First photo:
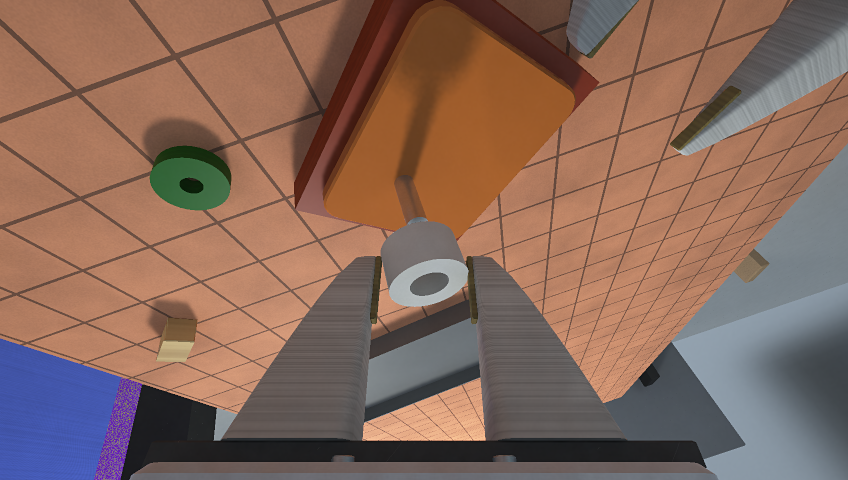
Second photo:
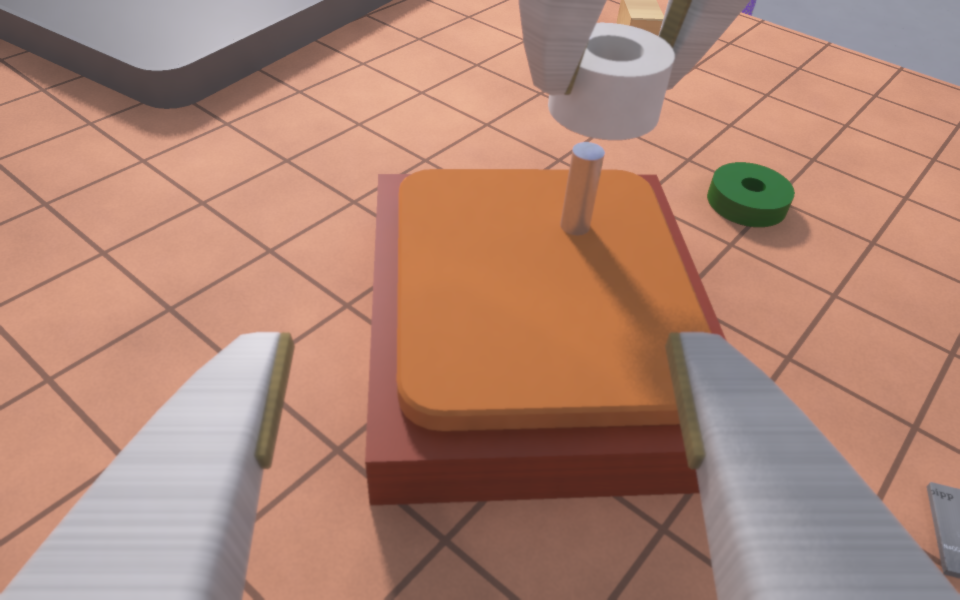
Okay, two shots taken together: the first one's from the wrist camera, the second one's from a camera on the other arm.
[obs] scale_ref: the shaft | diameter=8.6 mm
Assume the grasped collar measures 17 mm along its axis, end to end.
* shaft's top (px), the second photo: (588, 150)
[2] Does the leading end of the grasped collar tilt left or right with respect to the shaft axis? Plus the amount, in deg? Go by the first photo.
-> 0 deg
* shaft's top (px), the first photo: (417, 224)
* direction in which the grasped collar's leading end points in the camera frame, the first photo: [-0.25, -0.75, 0.61]
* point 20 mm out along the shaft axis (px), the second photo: (601, 81)
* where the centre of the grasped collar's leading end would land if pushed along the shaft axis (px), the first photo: (411, 225)
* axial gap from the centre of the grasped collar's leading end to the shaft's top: 11.0 mm
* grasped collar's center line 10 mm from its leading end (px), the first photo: (424, 268)
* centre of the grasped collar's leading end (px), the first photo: (417, 247)
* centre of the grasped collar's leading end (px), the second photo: (603, 111)
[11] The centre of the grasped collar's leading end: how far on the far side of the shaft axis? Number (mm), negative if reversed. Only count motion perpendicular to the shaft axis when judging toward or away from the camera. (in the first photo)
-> -0.6
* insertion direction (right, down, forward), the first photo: [-0.25, -0.75, 0.61]
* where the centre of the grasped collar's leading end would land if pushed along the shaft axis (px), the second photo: (596, 148)
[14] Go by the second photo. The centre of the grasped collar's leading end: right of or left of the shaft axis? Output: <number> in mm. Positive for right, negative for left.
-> 1.8
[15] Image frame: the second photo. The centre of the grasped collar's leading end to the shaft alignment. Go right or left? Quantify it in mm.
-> 1.8 mm left
